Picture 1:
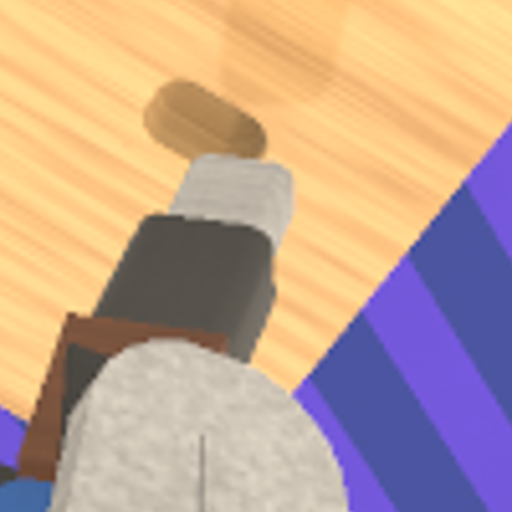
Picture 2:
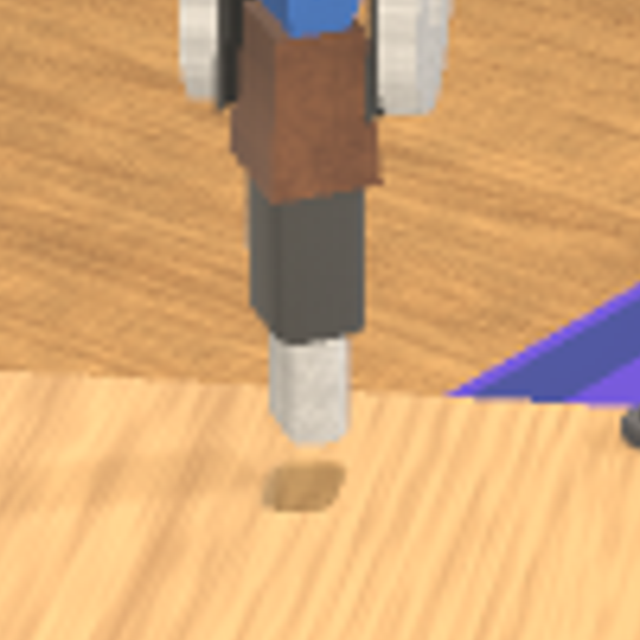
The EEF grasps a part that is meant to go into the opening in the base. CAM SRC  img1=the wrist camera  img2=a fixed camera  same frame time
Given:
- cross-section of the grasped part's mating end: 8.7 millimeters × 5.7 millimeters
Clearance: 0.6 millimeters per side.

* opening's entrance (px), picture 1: (203, 132)
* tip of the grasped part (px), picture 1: (243, 186)
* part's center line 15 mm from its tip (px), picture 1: (192, 293)
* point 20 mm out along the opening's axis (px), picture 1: (146, 271)
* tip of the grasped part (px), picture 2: (308, 422)
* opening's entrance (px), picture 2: (302, 484)
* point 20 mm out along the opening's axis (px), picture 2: (294, 287)
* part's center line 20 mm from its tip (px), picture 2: (305, 229)
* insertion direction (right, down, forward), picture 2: [0.01, 0.90, 0.44]
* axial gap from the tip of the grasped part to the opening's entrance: 0.0041 m
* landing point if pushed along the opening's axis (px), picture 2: (309, 461)
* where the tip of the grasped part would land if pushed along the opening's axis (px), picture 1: (253, 159)

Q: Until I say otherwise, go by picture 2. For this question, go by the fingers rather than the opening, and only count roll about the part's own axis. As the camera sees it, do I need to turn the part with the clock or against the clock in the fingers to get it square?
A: with

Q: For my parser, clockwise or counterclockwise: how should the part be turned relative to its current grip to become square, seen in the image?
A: clockwise

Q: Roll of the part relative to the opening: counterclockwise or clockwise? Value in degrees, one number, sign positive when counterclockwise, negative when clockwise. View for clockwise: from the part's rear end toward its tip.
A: 31

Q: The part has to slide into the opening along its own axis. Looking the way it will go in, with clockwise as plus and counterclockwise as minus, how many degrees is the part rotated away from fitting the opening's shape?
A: -31°

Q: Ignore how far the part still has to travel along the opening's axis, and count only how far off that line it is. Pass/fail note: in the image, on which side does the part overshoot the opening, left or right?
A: Right

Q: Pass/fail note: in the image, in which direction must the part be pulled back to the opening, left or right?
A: Left

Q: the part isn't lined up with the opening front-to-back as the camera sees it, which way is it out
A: back, away from the camera

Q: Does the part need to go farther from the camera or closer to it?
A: Closer to the camera, by 4.6 mm.

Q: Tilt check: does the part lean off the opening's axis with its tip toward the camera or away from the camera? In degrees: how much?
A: 3° away

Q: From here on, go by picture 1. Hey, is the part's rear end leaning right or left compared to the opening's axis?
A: left
